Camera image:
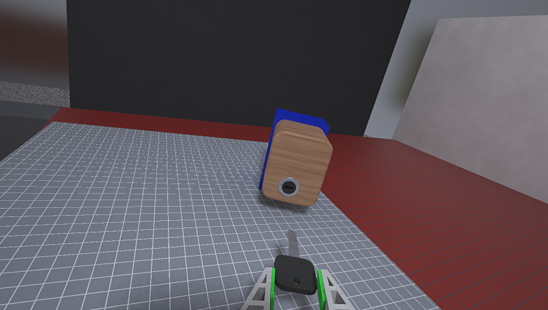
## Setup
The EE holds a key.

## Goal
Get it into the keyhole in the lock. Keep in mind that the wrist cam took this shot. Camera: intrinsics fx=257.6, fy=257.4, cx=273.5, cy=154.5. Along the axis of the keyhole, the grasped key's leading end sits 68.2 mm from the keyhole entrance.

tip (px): x=290, y=231
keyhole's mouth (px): x=288, y=187
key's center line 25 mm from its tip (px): x=292, y=255
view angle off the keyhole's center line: 26 degrees
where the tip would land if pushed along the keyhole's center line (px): x=288, y=188
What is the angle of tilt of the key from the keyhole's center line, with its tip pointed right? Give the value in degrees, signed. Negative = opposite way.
-3
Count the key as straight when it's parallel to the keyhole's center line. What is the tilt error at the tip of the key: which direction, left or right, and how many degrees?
Left, 3°
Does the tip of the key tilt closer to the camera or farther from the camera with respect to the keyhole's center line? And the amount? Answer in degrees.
1 degree closer
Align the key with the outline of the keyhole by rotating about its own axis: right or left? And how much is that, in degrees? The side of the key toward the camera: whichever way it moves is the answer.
Unclear from this view: somewhere between 27 degrees left and 5 degrees right. A closer look or another angle would help.
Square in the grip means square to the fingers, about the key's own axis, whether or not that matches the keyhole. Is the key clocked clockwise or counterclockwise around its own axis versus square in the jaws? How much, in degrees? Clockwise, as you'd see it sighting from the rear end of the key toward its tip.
Can't tell exactly from this view: probably between 19 degrees clockwise and 13 degrees counterclockwise. A closer look or another angle would help.
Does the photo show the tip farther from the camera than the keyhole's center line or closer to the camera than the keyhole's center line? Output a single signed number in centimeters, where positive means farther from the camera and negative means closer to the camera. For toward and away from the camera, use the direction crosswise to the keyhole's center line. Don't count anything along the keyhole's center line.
0.13
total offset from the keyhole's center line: 0.13 cm
